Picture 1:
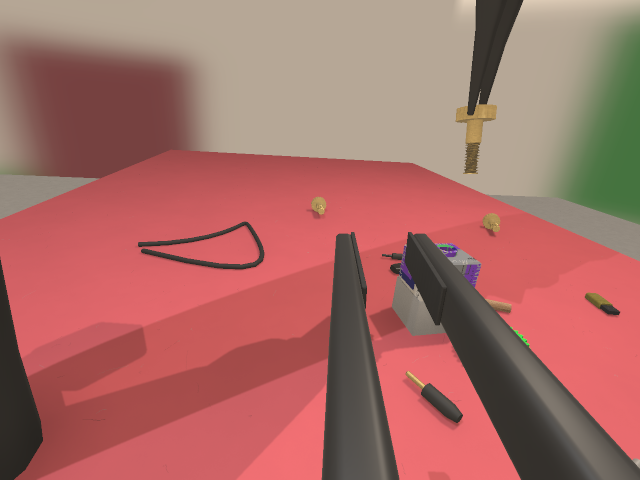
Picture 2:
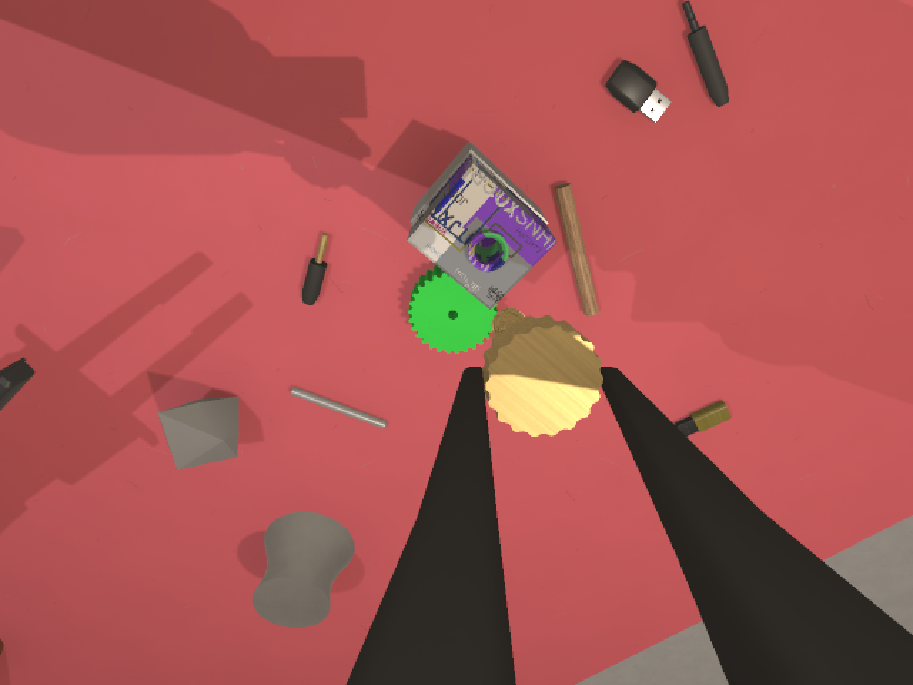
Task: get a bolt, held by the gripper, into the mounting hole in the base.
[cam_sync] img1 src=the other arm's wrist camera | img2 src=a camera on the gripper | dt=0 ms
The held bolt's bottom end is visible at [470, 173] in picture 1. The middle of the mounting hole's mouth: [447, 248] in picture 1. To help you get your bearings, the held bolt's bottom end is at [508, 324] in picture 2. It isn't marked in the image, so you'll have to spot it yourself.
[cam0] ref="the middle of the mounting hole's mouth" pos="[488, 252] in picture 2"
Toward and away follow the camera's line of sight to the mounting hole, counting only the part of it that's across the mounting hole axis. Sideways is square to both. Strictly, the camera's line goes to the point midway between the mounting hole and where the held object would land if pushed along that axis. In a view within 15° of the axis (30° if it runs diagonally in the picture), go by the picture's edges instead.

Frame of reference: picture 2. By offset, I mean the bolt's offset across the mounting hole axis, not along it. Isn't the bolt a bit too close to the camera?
No
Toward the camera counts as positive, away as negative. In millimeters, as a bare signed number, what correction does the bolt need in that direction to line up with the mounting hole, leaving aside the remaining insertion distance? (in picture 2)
4.2
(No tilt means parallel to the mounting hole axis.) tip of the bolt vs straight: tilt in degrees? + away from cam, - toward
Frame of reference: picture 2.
+8°
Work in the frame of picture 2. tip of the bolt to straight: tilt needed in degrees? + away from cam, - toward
-8°
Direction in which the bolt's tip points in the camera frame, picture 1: [0.02, 0.97, 0.23]
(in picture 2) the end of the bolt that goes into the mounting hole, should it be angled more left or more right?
right
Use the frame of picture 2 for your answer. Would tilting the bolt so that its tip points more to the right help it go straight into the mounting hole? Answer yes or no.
yes
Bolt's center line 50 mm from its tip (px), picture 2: [544, 381]
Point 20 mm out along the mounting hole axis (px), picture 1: [452, 227]
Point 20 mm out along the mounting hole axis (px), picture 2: [491, 267]
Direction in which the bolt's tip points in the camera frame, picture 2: [-0.08, -0.31, 0.95]
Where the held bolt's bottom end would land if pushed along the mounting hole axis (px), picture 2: [495, 260]
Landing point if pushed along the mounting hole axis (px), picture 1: [452, 248]
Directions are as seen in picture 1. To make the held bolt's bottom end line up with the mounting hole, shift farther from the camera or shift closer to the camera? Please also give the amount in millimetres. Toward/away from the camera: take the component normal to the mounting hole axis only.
Closer, 2.4 mm
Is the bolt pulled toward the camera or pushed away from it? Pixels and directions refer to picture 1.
pushed
